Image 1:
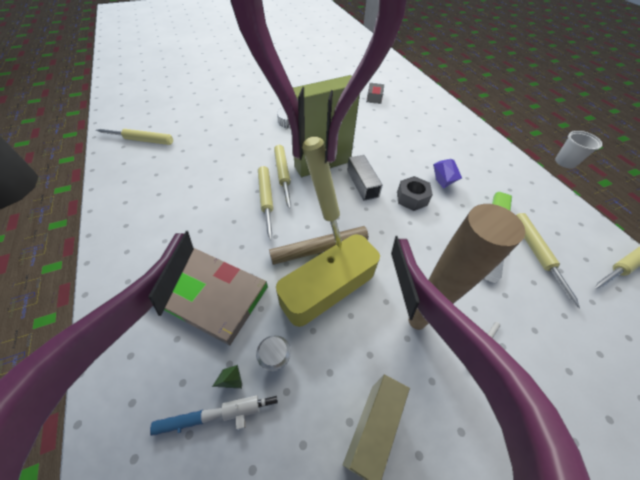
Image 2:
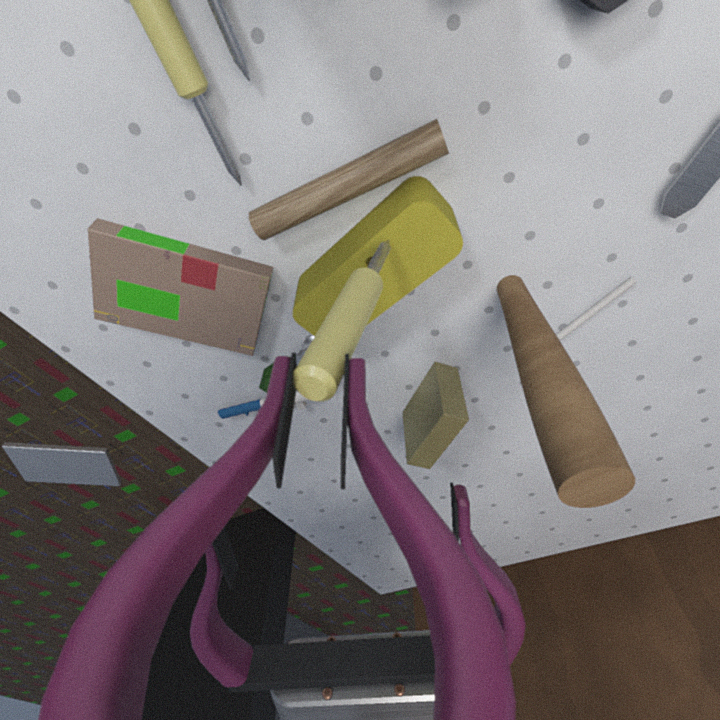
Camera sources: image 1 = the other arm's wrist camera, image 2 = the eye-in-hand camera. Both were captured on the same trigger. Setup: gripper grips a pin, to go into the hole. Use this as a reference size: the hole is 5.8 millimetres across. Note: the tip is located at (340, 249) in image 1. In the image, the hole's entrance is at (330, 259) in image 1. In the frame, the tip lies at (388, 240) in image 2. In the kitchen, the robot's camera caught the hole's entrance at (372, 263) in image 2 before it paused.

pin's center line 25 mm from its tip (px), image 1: (335, 229)
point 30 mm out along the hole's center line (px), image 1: (333, 238)
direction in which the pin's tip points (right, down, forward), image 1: [0.22, 0.65, 0.73]
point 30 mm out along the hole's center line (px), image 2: (373, 301)
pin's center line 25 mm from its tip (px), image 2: (375, 265)
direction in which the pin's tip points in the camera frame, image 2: [0.25, -0.60, 0.76]
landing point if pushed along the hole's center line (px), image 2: (388, 240)
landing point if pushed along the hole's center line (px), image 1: (340, 249)
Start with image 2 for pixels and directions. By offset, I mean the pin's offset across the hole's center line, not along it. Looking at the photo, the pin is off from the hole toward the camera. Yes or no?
Yes
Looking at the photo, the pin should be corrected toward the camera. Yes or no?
No
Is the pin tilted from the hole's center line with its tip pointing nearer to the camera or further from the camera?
further
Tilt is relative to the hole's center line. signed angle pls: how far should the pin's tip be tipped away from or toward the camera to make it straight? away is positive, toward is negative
-5°
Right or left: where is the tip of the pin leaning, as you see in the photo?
right
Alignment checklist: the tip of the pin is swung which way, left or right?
right
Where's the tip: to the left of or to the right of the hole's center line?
right
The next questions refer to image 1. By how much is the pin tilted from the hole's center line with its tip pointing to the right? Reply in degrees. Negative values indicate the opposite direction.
15
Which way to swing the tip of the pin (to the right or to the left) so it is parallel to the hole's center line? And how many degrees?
15° left
